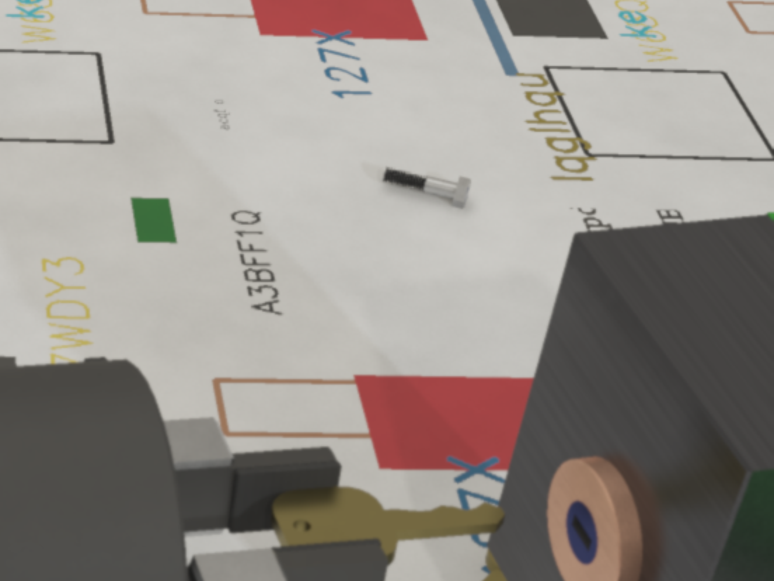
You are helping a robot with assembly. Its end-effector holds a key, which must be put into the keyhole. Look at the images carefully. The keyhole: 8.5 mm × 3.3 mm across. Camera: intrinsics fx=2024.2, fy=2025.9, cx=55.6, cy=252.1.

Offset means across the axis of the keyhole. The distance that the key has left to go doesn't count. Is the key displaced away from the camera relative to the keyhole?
Yes
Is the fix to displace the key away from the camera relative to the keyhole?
No
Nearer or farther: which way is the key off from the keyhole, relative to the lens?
Farther
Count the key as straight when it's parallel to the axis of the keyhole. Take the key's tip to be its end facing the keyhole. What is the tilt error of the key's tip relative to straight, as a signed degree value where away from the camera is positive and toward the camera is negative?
-2°
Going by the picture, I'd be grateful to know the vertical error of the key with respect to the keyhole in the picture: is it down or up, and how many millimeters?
Up, 5.9 mm
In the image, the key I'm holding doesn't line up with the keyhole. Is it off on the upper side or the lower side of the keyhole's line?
upper
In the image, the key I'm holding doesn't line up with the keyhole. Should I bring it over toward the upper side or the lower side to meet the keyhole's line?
lower
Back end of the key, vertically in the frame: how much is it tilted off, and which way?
2°, up
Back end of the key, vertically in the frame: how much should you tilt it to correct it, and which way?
2°, down
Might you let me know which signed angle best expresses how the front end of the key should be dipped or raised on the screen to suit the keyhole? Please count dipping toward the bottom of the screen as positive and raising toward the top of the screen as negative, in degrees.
-2°
